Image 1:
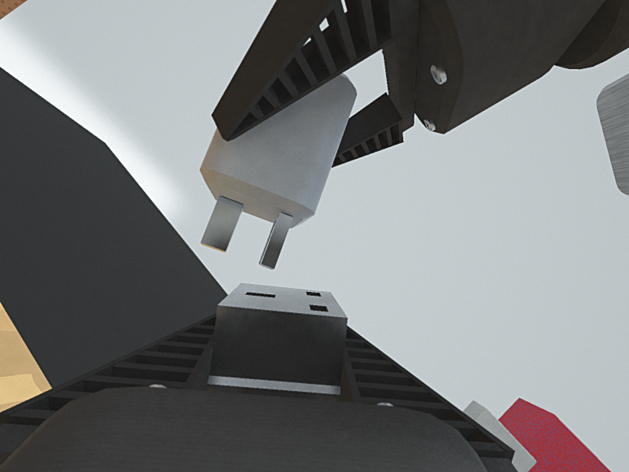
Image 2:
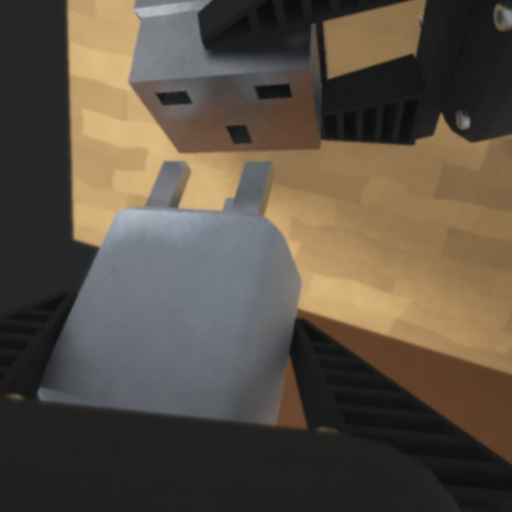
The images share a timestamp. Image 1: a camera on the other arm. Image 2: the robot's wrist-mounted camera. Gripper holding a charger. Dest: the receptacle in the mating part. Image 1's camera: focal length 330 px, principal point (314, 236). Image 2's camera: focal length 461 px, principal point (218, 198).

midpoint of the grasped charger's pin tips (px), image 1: (236, 256)
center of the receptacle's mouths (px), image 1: (285, 297)
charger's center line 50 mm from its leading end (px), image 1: (290, 116)
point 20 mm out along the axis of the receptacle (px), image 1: (292, 232)
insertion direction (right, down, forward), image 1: [-0.11, 0.99, -0.01]
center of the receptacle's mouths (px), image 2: (232, 118)
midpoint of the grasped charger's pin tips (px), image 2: (229, 188)
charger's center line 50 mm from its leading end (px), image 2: (167, 386)
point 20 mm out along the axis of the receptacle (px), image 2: (224, 198)
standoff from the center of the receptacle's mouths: 10.4 mm
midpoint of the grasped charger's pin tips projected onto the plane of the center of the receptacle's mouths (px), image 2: (233, 152)
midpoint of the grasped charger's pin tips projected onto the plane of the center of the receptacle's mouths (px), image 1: (232, 289)
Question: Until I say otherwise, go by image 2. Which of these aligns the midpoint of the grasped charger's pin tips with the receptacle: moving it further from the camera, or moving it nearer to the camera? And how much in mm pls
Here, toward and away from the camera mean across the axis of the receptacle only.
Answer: nearer, 17.1 mm
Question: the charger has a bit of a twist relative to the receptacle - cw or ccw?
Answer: ccw
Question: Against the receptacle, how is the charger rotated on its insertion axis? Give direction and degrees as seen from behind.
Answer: Anticlockwise 6°
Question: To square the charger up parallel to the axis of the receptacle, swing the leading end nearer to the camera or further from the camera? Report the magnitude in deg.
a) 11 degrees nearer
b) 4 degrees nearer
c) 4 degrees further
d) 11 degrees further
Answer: a
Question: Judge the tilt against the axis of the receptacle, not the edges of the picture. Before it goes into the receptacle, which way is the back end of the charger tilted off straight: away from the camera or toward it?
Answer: The back end is tilted 11° toward the camera.
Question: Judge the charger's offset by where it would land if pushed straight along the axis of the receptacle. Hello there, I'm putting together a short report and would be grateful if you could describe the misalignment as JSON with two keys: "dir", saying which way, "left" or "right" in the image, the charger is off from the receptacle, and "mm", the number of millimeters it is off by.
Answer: {"dir": "right", "mm": 1.1}
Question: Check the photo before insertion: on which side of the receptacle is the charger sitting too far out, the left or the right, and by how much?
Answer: The right, 1.1 mm
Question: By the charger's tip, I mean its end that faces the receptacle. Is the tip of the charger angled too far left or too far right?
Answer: Too far right
